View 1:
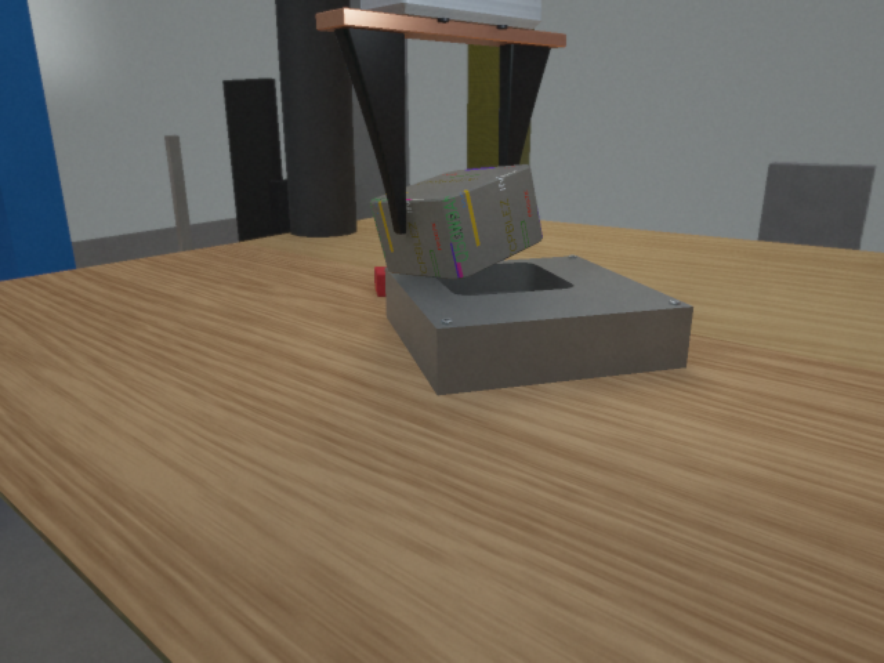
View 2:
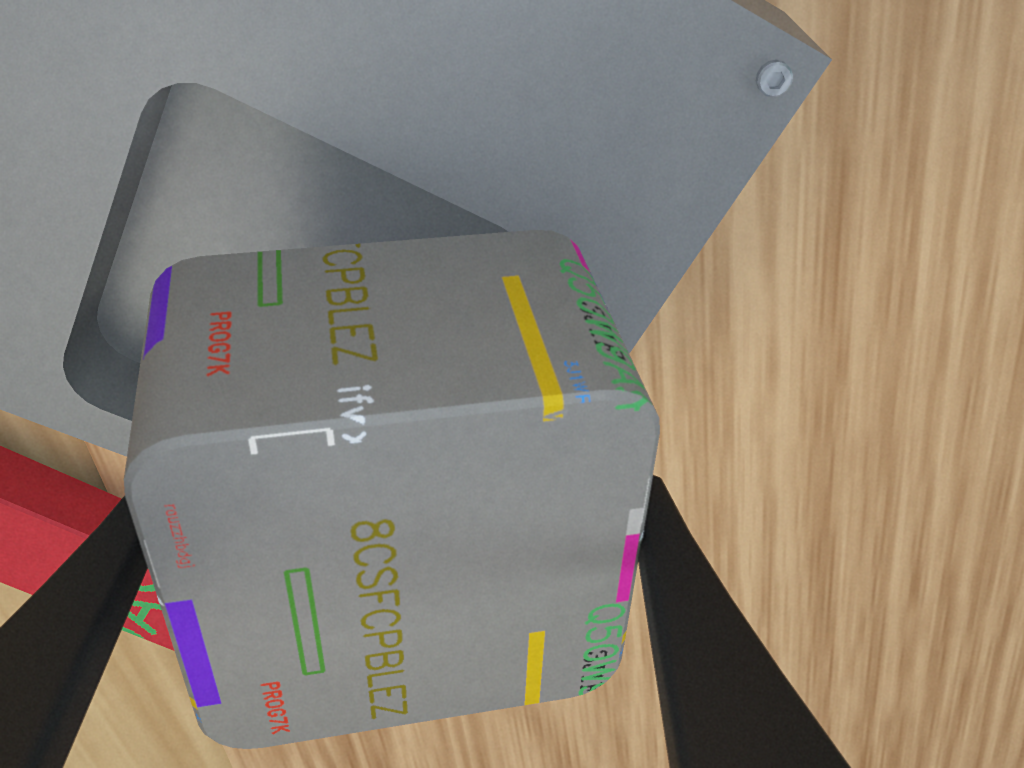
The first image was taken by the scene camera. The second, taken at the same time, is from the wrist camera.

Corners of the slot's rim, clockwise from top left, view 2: (157, 61), (548, 249), (387, 519), (52, 390)
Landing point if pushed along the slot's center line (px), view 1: (464, 279)
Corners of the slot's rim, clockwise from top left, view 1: (425, 268), (530, 261), (579, 287), (456, 296)
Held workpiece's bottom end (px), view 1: (464, 255)
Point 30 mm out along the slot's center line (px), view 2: (245, 439)
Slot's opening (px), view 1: (497, 277)
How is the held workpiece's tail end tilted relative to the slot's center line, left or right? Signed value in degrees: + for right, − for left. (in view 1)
-12.5
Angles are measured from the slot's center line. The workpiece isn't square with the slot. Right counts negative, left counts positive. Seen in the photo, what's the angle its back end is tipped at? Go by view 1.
12.5°
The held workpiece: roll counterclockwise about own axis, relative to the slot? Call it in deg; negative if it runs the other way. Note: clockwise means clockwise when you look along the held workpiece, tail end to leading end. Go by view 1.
26.6
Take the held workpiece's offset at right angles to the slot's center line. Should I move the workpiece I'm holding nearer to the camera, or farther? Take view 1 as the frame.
I should move it farther.
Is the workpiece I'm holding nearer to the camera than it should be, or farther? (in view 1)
It's nearer than it should be.
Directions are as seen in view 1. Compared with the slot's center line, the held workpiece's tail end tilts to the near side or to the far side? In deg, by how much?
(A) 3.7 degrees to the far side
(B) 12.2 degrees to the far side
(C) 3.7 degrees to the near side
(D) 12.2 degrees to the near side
C
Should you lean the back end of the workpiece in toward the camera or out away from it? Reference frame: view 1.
away
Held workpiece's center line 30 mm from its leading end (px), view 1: (450, 193)
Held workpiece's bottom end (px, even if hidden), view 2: (384, 407)
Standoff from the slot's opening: 12 mm
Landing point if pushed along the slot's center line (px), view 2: (392, 365)
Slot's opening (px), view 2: (289, 323)
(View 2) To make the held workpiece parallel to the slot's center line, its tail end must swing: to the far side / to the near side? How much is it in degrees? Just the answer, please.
Near side, 2.6 degrees
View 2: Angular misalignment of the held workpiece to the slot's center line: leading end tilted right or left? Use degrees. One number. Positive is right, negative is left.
-12.8
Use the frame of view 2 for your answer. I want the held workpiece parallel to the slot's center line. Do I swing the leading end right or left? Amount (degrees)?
Right, 12.8 degrees
